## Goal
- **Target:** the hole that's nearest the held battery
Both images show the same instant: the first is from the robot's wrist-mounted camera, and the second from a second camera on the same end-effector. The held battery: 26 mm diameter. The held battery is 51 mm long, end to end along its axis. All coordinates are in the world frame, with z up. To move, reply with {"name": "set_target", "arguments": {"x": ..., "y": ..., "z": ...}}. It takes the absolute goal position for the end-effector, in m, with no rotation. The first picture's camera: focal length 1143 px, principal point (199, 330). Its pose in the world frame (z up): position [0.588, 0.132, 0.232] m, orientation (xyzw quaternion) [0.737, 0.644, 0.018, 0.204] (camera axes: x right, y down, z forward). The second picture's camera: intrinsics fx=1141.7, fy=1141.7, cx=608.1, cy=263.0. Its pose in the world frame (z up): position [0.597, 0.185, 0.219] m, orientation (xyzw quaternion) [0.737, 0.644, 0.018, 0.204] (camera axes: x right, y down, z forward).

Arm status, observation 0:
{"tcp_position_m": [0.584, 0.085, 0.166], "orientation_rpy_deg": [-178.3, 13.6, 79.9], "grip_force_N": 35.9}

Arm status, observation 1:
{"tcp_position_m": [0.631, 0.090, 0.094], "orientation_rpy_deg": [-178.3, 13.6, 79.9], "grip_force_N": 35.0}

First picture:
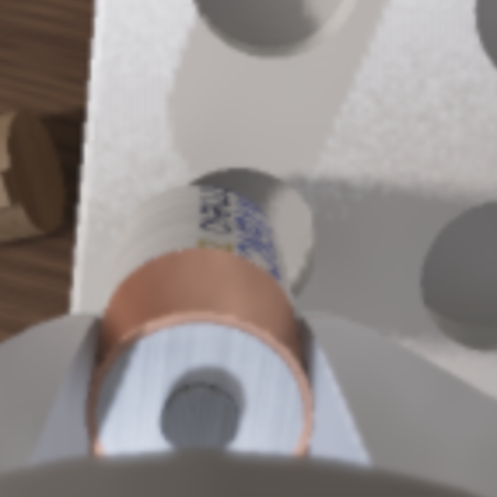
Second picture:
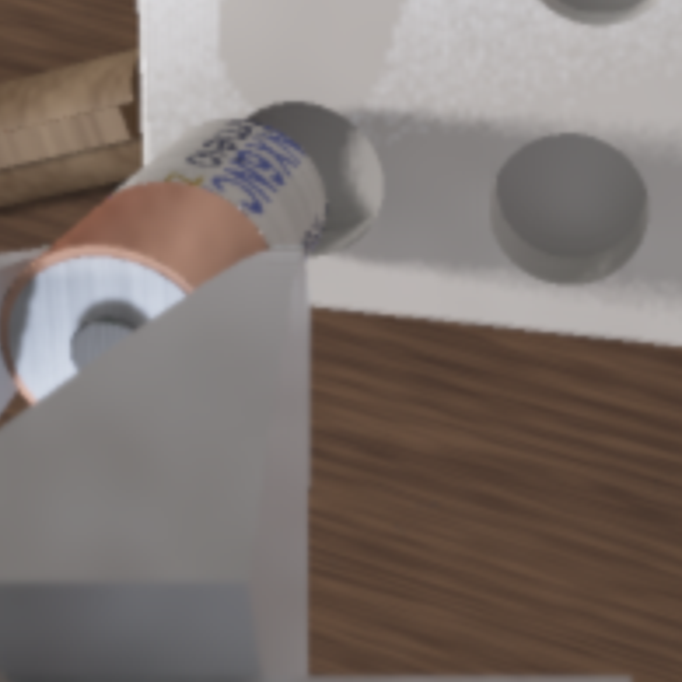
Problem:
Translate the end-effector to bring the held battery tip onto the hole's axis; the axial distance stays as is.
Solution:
{"name": "set_target", "arguments": {"x": 0.633, "y": 0.096, "z": 0.093}}

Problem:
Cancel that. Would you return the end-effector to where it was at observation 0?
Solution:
{"name": "set_target", "arguments": {"x": 0.584, "y": 0.085, "z": 0.166}}
